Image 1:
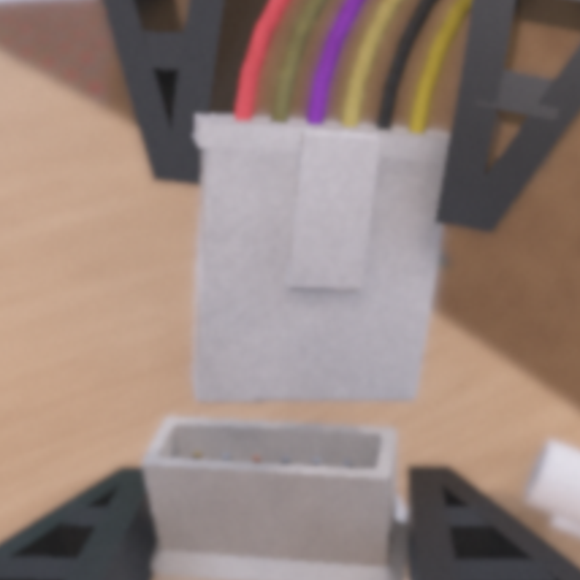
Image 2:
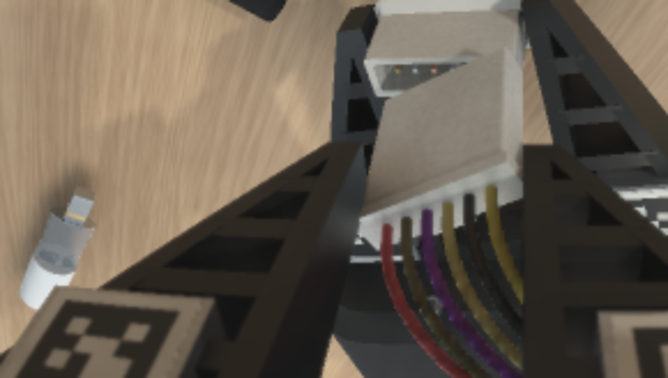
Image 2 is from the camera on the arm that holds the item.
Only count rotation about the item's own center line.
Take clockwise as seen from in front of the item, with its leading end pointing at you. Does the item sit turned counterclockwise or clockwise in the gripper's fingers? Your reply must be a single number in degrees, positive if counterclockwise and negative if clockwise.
-29

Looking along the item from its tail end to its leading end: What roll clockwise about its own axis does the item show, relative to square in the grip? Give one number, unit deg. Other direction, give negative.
-29
